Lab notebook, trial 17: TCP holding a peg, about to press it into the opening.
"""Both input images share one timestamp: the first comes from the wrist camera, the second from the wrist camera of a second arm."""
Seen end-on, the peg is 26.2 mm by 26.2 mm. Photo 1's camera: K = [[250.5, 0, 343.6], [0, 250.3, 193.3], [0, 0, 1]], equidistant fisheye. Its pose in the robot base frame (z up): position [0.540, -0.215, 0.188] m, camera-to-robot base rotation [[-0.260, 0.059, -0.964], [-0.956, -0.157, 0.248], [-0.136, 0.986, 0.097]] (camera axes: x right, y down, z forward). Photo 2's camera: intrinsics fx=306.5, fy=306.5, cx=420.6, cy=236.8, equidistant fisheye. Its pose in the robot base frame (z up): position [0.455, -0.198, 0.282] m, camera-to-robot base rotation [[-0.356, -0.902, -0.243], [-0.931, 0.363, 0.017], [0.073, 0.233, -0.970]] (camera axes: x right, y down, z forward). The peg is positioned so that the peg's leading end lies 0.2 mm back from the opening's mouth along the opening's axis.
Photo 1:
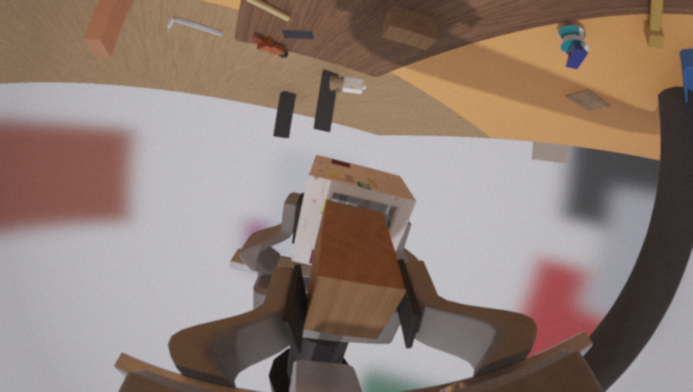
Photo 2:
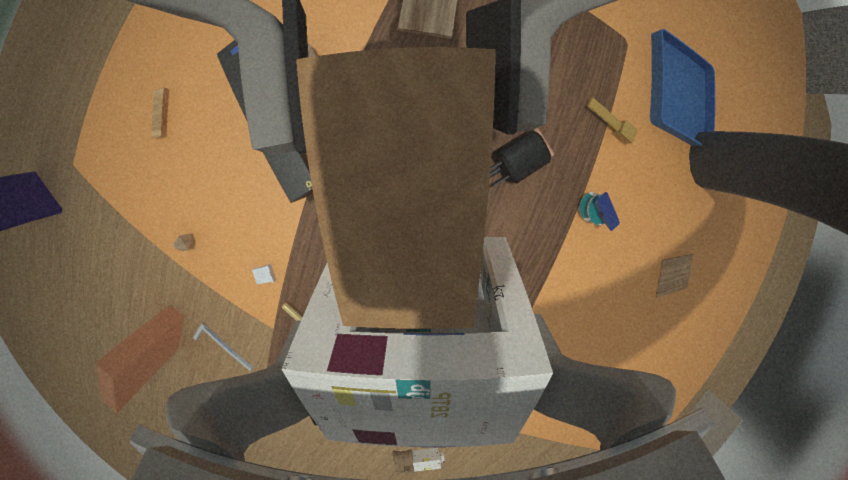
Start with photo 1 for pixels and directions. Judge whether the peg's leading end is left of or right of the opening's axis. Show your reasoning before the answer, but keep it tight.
Leading end at (347, 230), opening at (357, 229)
Gap along the axis ≈ 0.2 mm
Pushed straight in, it lands at (347, 230)
Its miss has a component of 9.9 px left
Scale that way ≈ 2.14 px/mm
Offset = 9.9 / 2.14 = 4.6 mm
Final answer: left
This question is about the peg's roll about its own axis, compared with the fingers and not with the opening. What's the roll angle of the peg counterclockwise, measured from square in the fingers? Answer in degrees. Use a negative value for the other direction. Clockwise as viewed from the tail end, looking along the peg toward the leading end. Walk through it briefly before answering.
Across its leading end, its midline runs from (319, 224) to (374, 235)
Square in the fingers, that would run from (319, 231) to (375, 228)
So it's rolled about 17° clockwise
Final answer: -17
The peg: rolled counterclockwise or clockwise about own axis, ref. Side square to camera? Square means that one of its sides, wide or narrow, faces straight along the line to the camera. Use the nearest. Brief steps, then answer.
Across its leading end, its midline runs from (319, 224) to (374, 235)
Square to the camera, that would run from (319, 231) to (375, 228)
So it's rolled about 17° clockwise
Final answer: clockwise
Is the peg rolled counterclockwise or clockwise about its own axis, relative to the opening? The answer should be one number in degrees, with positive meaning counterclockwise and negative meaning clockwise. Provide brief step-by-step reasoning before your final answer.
Across its leading end, its midline runs from (319, 224) to (374, 235)
Matched to the opening, that would run from (319, 224) to (374, 235)
So it's rolled about 0°
Final answer: 0
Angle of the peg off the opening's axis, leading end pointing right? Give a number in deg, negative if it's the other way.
0
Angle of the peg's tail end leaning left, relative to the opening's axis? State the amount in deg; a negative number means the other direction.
0
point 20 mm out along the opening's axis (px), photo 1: (360, 255)
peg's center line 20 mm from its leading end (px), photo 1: (348, 256)
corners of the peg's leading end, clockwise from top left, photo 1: (326, 199), (382, 212), (365, 257), (314, 246)
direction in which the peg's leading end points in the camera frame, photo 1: [-0.01, -0.40, 0.92]
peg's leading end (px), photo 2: (410, 286)
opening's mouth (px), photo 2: (429, 282)
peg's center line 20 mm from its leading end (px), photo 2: (406, 207)
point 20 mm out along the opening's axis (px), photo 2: (428, 204)
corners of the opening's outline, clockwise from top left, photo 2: (375, 247), (483, 247), (503, 328), (354, 328)
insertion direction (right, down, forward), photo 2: [0.02, 0.86, 0.52]
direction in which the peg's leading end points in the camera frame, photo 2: [0.02, 0.86, 0.52]
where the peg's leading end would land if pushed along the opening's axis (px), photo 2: (410, 286)
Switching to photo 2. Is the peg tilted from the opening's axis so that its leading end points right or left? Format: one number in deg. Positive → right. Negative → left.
0
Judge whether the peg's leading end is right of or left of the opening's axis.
left
